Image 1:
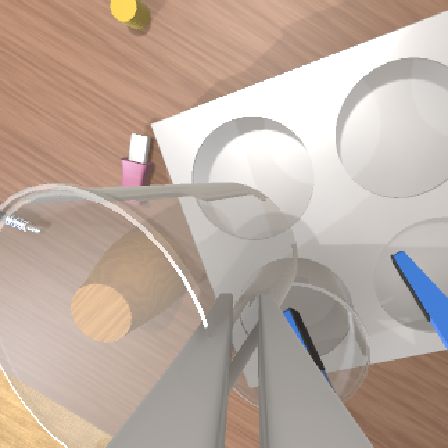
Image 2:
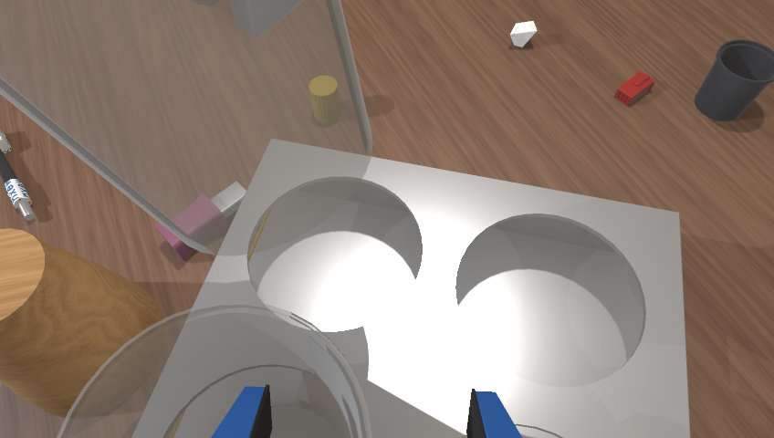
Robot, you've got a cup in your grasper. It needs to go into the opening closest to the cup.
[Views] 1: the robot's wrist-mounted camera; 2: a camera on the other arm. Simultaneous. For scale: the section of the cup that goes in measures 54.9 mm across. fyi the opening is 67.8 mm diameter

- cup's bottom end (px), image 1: (232, 251)
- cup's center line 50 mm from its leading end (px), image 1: (154, 298)
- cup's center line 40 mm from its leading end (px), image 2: (180, 25)
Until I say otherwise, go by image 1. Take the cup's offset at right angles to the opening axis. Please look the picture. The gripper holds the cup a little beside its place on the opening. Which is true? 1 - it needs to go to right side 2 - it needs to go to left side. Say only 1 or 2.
2
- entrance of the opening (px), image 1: (251, 180)
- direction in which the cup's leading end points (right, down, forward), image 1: [0.44, -0.28, 0.85]
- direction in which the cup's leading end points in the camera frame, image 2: [0.27, 0.63, 0.73]
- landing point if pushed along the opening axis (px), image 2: (311, 285)
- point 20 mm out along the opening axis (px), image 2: (328, 220)
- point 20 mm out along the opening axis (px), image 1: (246, 186)
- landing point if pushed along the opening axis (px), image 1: (254, 212)
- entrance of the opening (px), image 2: (335, 247)
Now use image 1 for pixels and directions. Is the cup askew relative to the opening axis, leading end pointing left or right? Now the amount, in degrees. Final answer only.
right, 17°
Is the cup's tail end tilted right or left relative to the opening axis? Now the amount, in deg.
left, 17°
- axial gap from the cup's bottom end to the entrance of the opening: 72.4 mm
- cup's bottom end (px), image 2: (268, 167)
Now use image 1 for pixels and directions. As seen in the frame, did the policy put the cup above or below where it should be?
Below
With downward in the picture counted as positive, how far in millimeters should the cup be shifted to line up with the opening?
-17.9 mm
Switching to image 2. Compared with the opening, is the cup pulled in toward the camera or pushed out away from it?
Pulled in
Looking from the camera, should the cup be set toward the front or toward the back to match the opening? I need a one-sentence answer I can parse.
It should be set toward the back.
